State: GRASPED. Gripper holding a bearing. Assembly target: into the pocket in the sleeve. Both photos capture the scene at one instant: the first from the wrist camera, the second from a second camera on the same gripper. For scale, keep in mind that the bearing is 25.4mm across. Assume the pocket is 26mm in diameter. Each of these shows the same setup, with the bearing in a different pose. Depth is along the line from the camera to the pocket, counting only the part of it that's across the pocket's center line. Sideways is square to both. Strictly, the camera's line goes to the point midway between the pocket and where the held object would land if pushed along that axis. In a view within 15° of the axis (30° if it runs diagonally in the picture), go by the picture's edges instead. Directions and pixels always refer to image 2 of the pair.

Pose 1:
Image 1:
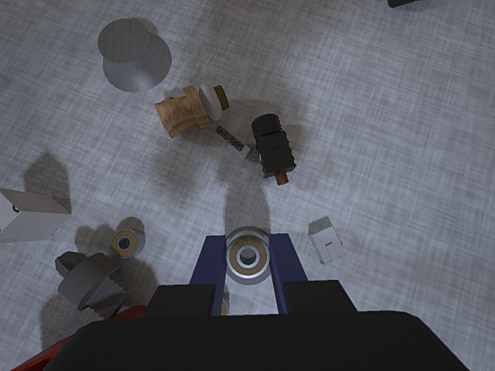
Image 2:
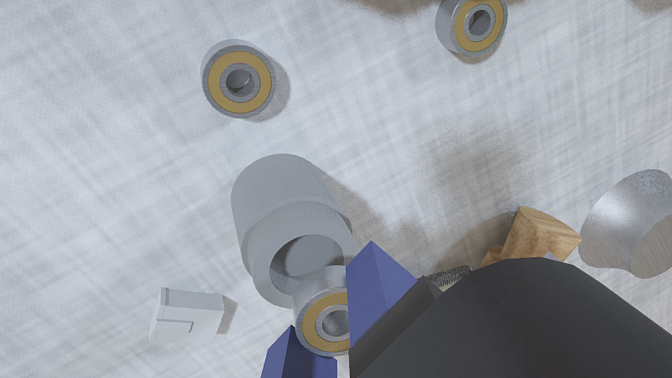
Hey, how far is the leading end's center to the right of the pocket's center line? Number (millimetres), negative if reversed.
3.2
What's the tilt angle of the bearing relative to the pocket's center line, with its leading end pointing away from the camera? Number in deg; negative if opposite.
8.4
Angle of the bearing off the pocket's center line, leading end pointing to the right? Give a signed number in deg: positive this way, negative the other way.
5.6
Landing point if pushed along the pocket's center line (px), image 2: (319, 271)

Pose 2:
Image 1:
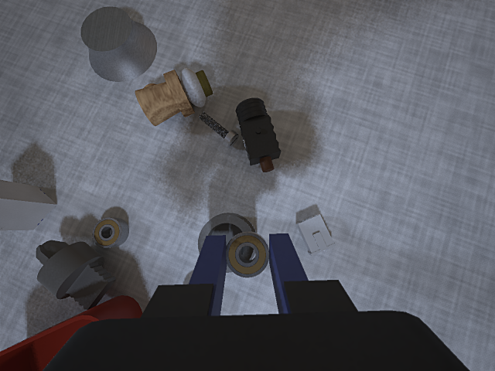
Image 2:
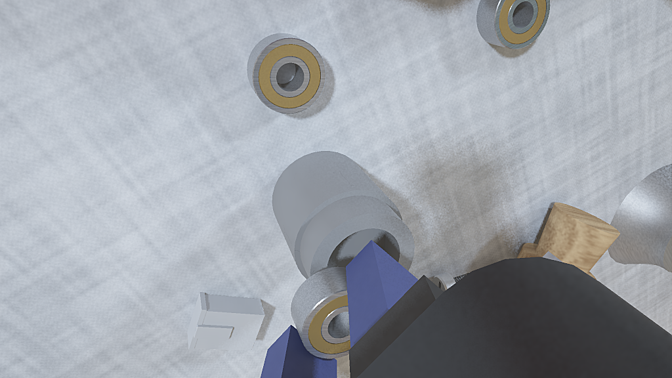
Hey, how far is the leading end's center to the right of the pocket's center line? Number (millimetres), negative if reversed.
-15.9
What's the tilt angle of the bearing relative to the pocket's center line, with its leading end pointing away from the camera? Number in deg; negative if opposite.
1.1
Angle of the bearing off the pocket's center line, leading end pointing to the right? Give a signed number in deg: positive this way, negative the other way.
-2.5
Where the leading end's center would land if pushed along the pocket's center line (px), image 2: (323, 288)

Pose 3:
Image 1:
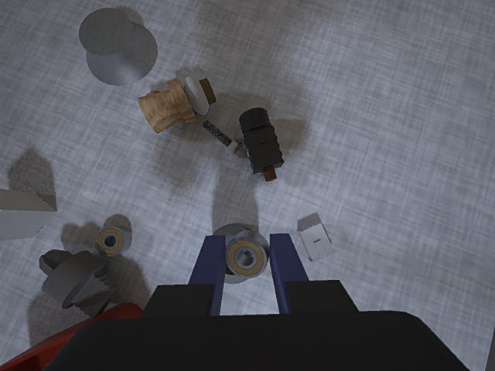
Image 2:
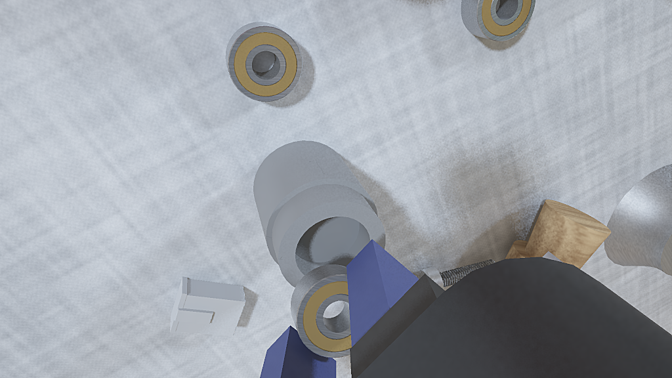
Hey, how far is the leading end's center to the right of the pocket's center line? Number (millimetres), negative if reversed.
-8.0
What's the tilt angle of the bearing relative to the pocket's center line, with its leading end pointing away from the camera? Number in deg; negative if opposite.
20.5
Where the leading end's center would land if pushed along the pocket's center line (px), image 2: (320, 280)

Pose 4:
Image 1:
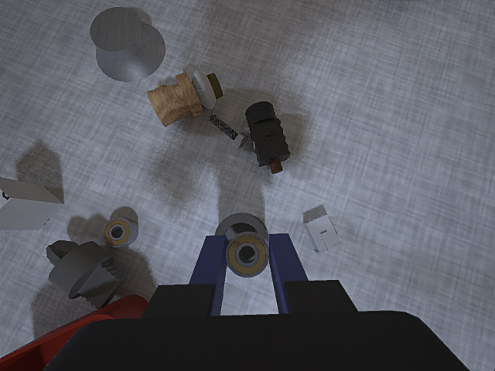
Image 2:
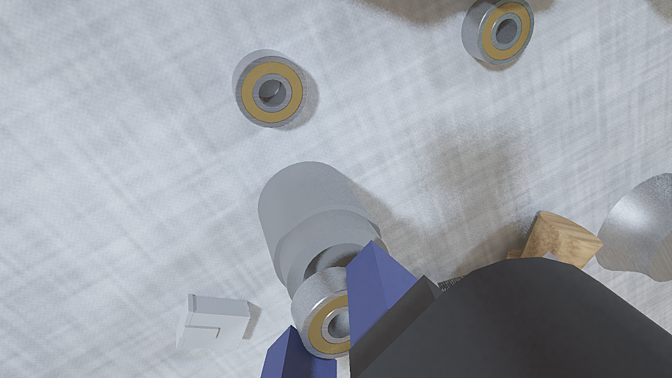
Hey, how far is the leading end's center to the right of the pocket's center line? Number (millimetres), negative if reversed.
-6.8
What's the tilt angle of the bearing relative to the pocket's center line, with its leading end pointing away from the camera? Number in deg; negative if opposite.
2.8
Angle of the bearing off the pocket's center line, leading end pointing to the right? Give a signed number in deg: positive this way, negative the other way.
-4.6
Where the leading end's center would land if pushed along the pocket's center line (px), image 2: (319, 278)
